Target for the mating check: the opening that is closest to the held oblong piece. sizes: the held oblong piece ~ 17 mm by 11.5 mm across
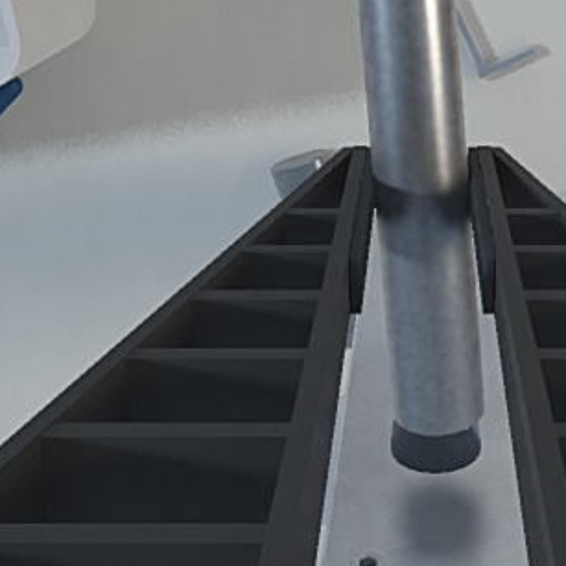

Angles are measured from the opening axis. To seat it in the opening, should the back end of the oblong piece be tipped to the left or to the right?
right
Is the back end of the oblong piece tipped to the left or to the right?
left
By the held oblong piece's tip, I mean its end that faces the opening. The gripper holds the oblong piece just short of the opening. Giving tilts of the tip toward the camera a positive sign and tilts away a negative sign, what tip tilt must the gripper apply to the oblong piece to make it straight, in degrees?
-2°
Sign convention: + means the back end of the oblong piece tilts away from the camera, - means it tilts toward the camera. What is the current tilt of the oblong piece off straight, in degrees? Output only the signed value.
+2
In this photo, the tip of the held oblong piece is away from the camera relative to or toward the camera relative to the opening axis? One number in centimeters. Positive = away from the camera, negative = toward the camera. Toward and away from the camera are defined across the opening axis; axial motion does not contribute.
-0.60
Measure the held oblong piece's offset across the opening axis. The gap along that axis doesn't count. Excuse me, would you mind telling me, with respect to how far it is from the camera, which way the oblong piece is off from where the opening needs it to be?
Too near the camera
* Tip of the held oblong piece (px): (439, 402)
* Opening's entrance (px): (435, 435)
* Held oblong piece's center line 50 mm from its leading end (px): (408, 17)
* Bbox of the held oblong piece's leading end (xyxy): [397, 373, 481, 435]
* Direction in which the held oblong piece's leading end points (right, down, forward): [0.08, 0.98, 0.18]
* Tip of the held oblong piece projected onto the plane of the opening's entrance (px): (440, 460)
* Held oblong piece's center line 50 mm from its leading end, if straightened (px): (430, 18)
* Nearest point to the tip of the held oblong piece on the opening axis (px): (434, 379)
